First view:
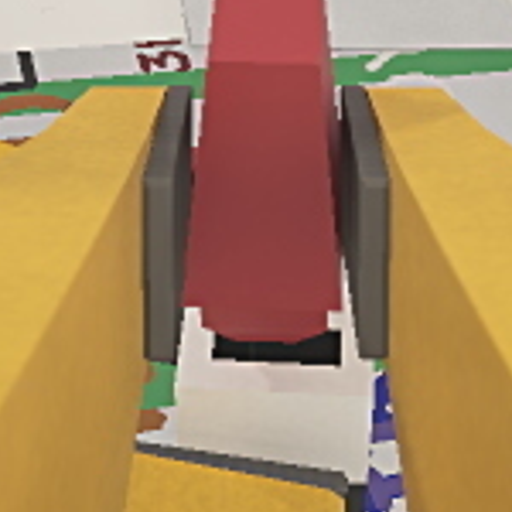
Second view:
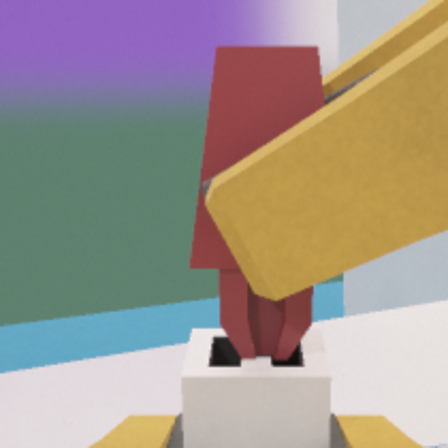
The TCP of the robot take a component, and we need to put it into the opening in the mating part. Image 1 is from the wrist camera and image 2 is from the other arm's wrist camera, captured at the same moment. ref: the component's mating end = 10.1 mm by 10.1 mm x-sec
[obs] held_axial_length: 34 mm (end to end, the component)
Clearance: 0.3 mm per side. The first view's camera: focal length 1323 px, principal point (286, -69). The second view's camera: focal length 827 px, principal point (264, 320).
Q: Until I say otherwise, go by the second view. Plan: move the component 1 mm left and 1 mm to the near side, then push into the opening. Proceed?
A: Not yet. That move goes the wrong way. Shift the component 1 mm left and 1 mm to the far side. Then guide it straight in.

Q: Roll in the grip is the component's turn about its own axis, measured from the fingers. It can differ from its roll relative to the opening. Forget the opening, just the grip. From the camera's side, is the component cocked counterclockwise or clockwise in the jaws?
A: clockwise

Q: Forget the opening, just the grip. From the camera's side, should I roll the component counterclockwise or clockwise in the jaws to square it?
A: counterclockwise

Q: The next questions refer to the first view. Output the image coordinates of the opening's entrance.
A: (279, 309)

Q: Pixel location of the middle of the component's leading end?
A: (266, 316)

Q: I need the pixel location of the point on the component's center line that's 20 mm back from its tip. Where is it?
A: (266, 151)

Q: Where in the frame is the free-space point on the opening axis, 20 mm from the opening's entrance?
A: (281, 144)

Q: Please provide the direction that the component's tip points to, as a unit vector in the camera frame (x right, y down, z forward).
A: [-0.01, 0.80, 0.60]

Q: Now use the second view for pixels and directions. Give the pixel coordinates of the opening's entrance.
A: (256, 350)

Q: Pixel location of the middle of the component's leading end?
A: (264, 352)

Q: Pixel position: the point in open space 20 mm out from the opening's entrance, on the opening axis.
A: (256, 179)

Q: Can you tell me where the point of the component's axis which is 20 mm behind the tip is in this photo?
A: (265, 179)

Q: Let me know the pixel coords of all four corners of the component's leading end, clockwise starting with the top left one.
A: (242, 345), (284, 344), (287, 359), (242, 359)

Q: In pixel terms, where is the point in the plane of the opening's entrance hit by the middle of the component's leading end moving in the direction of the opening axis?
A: (264, 353)

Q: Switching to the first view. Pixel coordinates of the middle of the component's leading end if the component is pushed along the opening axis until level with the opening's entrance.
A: (266, 317)
